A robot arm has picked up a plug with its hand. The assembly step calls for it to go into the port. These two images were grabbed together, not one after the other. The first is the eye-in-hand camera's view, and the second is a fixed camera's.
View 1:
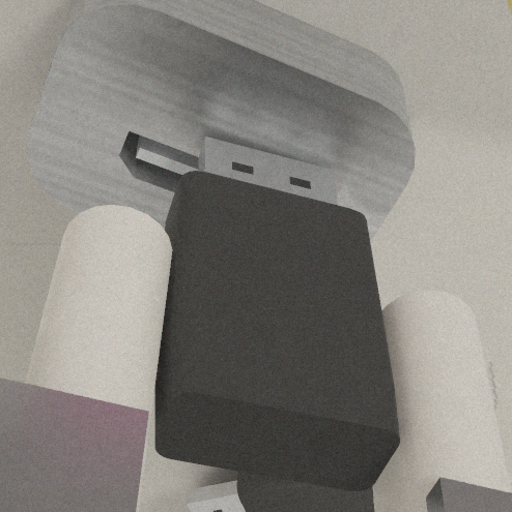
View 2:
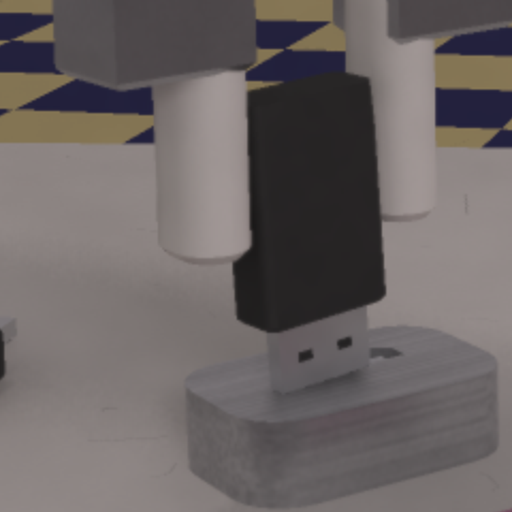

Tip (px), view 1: (263, 169)
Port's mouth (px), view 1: (186, 175)
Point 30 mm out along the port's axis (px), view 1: (166, 371)
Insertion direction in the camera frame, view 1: [-0.01, -0.69, 0.73]
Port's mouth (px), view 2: (347, 360)
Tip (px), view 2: (317, 376)
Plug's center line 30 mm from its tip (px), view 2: (300, 151)
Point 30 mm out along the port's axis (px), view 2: (339, 138)
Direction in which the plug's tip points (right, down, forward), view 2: [0.06, 0.98, 0.18]
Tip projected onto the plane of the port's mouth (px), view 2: (317, 379)
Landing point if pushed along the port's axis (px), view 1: (263, 167)

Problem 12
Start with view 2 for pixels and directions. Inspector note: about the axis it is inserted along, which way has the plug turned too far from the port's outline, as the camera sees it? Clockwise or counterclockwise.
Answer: counterclockwise

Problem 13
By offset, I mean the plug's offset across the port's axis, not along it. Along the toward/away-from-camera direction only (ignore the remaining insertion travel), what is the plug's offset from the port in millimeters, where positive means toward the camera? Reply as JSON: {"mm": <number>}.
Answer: {"mm": 7.3}

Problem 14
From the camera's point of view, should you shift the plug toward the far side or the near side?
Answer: The far side

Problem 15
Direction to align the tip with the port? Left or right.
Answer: Right

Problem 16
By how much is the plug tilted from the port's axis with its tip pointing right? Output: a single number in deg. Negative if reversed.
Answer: 2

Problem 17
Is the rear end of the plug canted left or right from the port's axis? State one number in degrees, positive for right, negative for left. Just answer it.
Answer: -2

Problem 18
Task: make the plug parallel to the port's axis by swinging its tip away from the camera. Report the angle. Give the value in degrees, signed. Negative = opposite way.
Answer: -1
